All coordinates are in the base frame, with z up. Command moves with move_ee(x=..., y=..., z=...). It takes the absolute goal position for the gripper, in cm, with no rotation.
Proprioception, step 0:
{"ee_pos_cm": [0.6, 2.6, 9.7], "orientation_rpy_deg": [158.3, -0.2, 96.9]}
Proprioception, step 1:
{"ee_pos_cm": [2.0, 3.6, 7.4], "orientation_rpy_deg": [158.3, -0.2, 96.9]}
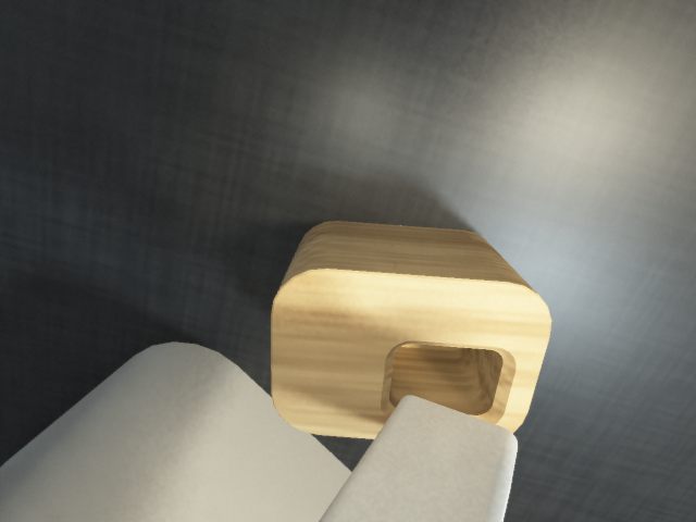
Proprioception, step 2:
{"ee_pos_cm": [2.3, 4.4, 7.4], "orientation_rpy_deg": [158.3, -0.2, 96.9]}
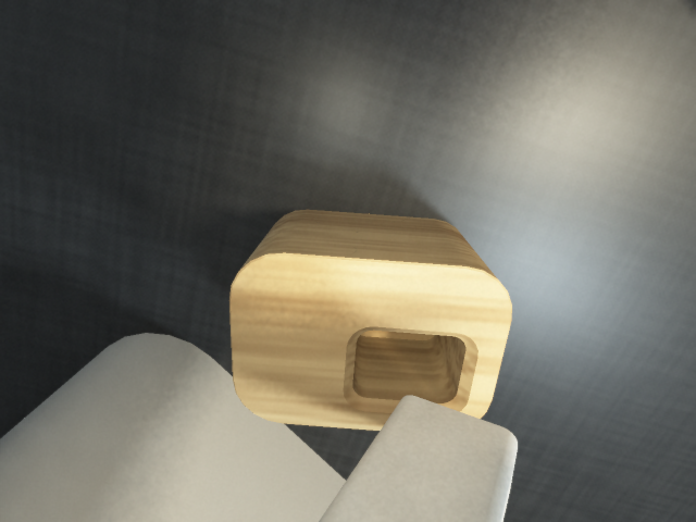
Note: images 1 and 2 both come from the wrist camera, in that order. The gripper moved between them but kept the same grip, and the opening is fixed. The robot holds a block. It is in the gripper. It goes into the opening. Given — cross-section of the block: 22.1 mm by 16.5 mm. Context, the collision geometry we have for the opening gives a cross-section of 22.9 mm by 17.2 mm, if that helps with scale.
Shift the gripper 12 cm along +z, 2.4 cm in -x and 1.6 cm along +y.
move_ee(x=-0.1, y=6.0, z=19.4)
